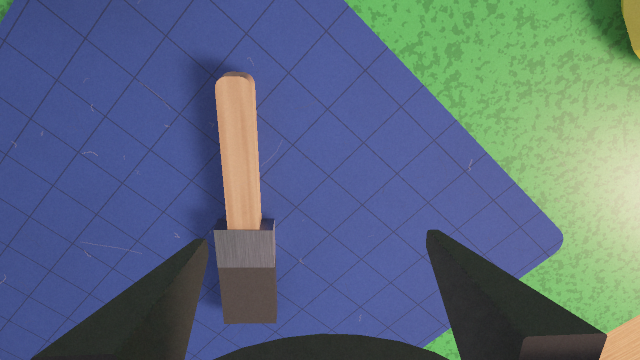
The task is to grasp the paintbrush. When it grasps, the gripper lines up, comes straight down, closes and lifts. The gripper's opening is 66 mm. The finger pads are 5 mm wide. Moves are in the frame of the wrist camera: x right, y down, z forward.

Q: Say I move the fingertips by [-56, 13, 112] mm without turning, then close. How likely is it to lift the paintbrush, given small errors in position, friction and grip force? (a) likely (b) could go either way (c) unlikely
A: b

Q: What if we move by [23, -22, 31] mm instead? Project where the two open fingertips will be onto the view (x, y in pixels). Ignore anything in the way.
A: [290, 173] and [464, 166]

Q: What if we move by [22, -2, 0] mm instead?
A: [282, 241] and [500, 232]

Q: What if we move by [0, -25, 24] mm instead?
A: [225, 166] and [409, 159]
